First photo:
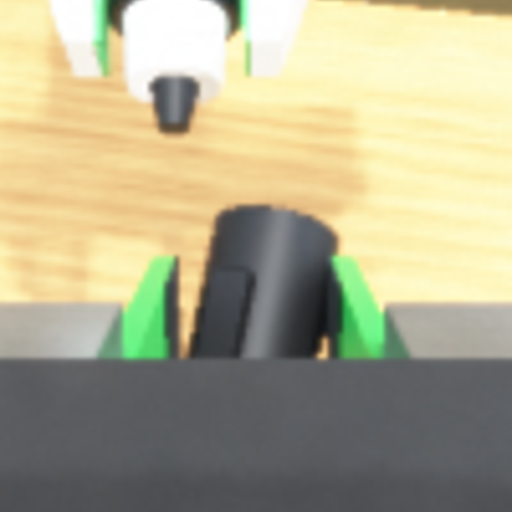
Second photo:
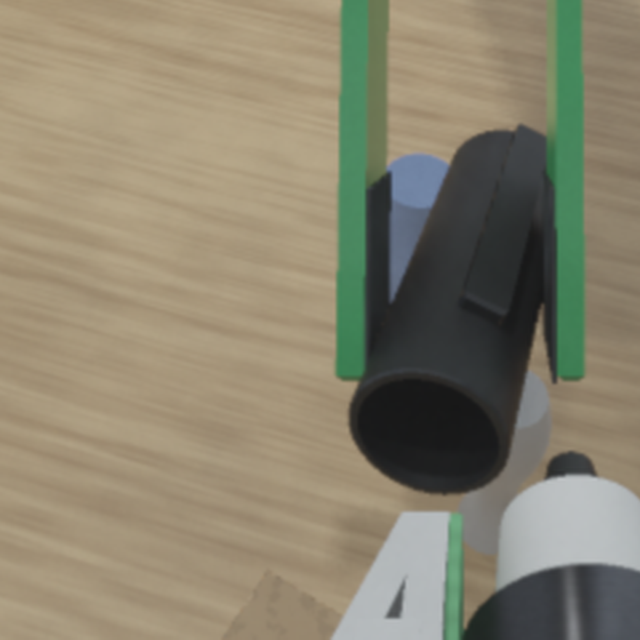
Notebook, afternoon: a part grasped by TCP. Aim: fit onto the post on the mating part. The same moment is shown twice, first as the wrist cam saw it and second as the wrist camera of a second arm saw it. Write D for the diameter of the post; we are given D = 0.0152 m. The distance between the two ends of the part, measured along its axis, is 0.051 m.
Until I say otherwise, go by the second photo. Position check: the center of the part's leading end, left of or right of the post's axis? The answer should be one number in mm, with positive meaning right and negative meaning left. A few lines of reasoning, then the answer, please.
Leading end at [427, 435], post at [570, 468]
Gap along the axis ≈ 12.1 mm
Pushed straight on, it lands at [419, 532]
Its miss has a component of 150.6 px left
Scale that way ≈ 10.09 px/mm
Offset = 150.6 / 10.09 = 14.9 mm
So: -14.9
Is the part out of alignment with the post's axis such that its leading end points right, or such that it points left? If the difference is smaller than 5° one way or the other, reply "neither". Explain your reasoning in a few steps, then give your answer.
Leading end at [427, 435]
50 mm back along its center line: [506, 183]
If it were straight, that would be at [448, 183]
The difference has a component of 57.9 px right
At about 6.28 px/mm, that's 57.9 / 6.28 = 9.2 mm
Its back end leans asin(9.2 / 50) = 11° that way, so its leading end points left
So: Left
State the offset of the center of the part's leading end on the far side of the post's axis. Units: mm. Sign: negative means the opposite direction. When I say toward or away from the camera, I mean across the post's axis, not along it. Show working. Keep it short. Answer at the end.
The second photo: leading end at [427, 435], post at [570, 468]
The first photo: leading end at [277, 230], post at [173, 129]
Let g be the gap along the axis, d the offset away from the second photo's camera, and s the offset to the right in the second photo
s ≈ -14.9 mm
In the second photo it looks 4.2 mm out along the axis: 0.75 g - 0.65 d - 0.06 s = 4.2
In the first photo it looks 14.2 mm out along the axis: 0.91 g + 0.41 d + 0.03 s = 14.2
Solving: g = 12.1 mm, d = 8.9 mm
So: 8.9
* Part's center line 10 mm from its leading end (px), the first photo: [265, 293]
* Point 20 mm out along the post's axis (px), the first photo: [171, 262]
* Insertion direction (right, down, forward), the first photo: [0.00, -0.97, 0.26]
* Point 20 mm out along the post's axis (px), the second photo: [558, 324]
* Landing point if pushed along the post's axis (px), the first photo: [277, 153]
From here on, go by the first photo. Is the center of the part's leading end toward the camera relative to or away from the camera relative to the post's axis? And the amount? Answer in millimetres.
8.4 mm away
